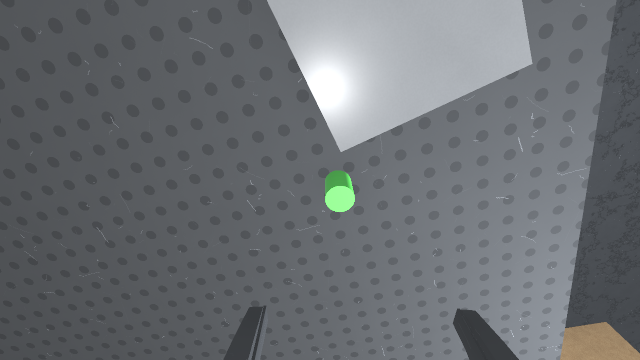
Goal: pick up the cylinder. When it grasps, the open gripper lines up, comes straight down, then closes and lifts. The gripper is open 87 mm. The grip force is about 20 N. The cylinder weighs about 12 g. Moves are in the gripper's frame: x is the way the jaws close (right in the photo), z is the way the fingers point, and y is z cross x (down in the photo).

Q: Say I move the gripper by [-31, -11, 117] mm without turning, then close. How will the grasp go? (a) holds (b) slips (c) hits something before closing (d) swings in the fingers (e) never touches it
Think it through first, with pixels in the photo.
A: Open fingertips: [254, 183] and [359, 185]
Their height above the table: 14 mm
Way in: clear.
The fingers overlap it by 17 mm from their tips.
Width at the pads: 22 mm
Once gripped, the pads press on it head-on.
Weight: about 12 g
Center of mass: [338, 190], 5 mm horizontally from the middle of where it's gripped
The pads can hold that.
Answer: a

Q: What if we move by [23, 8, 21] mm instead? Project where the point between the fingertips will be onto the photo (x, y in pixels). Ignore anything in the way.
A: [397, 292]

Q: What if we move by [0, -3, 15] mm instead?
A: [357, 284]

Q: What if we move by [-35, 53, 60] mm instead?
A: [297, 294]

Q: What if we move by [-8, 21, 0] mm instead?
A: [342, 344]

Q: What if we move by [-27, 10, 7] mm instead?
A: [304, 315]
